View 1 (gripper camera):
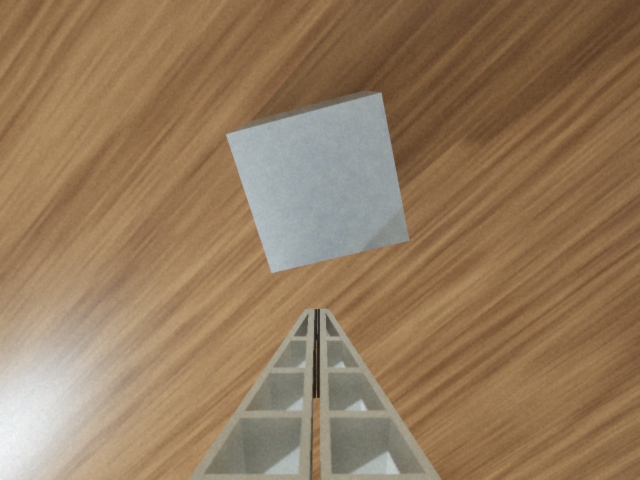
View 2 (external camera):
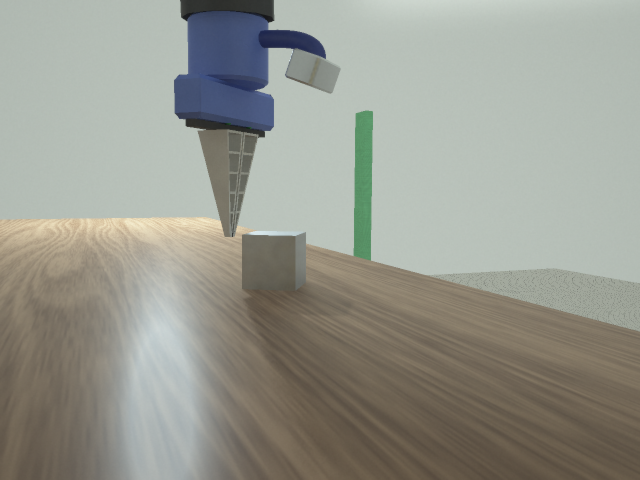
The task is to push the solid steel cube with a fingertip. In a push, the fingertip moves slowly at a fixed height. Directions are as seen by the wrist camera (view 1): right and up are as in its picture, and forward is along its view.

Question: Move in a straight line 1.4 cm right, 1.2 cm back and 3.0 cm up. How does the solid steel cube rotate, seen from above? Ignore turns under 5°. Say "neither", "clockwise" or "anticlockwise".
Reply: anticlockwise

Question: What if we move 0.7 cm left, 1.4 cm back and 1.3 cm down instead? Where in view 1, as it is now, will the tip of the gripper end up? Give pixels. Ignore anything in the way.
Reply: (294, 366)

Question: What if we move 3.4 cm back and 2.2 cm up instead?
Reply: (316, 255)

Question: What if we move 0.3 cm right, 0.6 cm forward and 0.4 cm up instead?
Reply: (326, 301)
